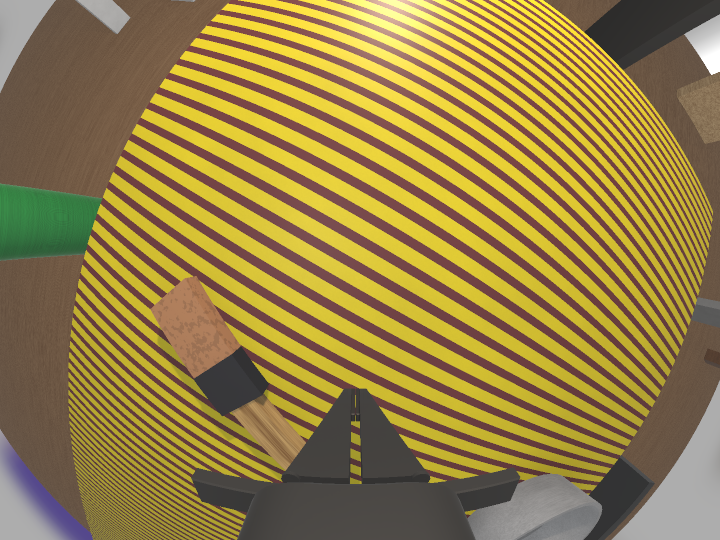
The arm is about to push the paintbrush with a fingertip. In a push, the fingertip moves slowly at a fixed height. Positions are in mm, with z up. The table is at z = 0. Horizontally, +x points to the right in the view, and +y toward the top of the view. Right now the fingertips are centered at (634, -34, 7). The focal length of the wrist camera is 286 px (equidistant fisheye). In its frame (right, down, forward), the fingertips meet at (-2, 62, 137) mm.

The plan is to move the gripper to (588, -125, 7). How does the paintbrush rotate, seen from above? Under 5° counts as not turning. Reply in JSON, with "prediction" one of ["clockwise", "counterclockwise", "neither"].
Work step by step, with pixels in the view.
The push goes from (355, 391) to (287, 499).
In the view, it goes mostly down.
The center of mass is at (251, 408).
The push's line passes right of the center of mass.
Pushing down, right of the center of mass, turns it clockwise.
Answer: {"prediction": "clockwise"}
